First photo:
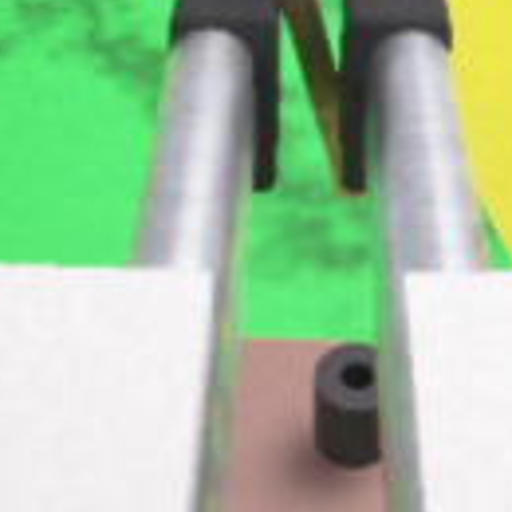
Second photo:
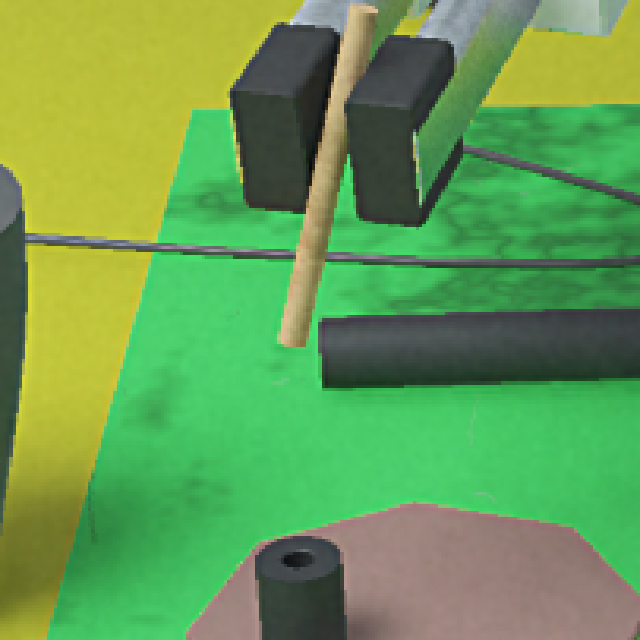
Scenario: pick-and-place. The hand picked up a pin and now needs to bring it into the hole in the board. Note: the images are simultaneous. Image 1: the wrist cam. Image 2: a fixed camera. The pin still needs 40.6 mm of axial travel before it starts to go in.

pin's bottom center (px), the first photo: (351, 186)
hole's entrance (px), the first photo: (357, 375)
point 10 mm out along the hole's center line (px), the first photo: (359, 336)
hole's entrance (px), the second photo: (298, 558)
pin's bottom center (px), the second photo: (292, 342)
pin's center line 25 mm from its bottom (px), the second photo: (325, 191)
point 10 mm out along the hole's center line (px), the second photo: (294, 505)
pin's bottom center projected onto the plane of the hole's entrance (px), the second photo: (307, 565)
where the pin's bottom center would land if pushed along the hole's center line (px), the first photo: (343, 368)
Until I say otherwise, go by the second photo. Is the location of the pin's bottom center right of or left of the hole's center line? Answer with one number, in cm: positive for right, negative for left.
+0.14
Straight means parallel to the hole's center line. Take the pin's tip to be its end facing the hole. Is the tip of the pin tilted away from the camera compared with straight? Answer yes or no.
no
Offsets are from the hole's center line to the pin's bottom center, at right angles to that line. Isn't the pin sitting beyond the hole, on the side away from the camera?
No
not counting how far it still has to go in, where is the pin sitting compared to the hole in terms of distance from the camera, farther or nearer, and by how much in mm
nearer, 2.3 mm
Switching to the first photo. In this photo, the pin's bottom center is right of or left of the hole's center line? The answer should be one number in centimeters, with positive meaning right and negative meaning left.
-0.23
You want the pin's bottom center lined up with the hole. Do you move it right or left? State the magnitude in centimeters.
0.23 cm right
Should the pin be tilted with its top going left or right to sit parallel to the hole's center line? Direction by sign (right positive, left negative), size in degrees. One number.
+10
